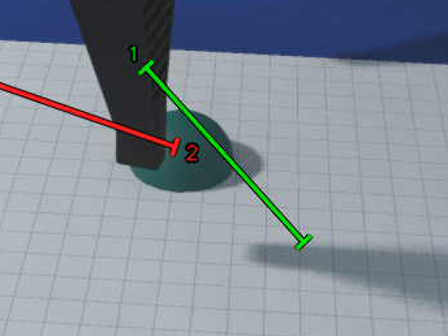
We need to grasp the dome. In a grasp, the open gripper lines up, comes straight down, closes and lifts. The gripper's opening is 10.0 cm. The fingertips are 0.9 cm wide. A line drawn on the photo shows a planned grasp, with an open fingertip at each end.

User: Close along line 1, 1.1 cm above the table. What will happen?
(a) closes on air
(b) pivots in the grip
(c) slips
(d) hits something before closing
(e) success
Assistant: c
